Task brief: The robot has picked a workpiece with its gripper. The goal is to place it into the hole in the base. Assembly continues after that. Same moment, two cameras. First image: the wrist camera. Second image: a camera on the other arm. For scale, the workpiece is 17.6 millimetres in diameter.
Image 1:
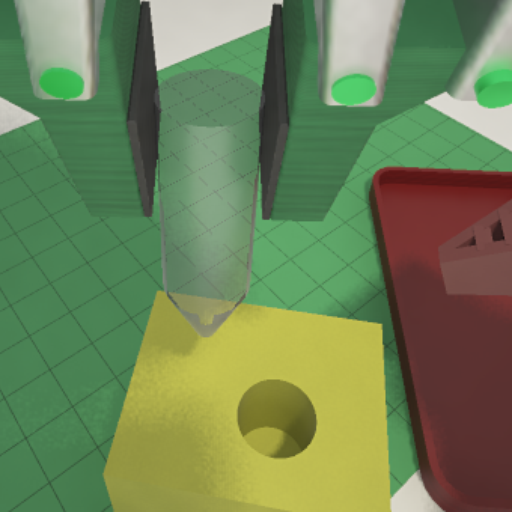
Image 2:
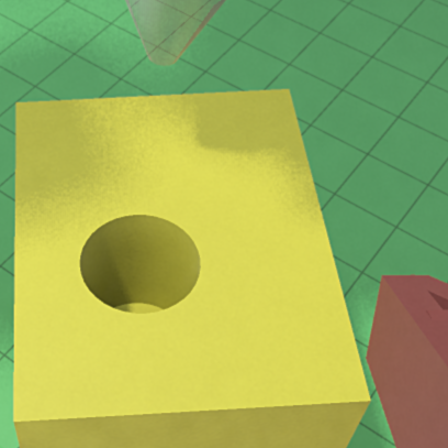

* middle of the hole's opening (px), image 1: (276, 416)
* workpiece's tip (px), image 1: (205, 328)
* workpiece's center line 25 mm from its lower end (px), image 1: (207, 247)
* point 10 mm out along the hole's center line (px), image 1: (280, 396)
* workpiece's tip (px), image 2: (162, 55)
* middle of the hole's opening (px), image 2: (140, 262)
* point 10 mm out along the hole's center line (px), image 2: (141, 222)
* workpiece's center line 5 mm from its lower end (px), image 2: (167, 27)
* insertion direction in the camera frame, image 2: [0.01, 0.59, 0.81]
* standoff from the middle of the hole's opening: 25.8 mm
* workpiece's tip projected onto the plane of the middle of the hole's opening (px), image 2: (156, 174)
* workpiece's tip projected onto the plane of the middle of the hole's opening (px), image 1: (206, 387)

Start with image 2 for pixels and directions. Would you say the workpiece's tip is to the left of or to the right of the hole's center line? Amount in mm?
2.1 mm right

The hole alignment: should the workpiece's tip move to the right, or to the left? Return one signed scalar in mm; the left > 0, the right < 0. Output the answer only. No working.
2.1

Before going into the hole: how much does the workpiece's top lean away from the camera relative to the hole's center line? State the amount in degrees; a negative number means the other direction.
0

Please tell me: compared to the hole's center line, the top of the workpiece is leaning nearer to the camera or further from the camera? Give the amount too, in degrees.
0°

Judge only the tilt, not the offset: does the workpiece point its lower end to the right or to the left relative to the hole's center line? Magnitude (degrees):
4° left

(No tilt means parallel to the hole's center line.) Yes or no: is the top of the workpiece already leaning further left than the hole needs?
no

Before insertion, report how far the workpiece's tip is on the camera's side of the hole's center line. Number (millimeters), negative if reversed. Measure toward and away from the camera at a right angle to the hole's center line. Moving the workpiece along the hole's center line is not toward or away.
-18.1

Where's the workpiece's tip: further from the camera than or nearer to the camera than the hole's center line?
further

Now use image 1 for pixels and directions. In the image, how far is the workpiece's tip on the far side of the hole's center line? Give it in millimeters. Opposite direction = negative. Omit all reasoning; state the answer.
5.4

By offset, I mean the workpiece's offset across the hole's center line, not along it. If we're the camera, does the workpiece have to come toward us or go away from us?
toward us
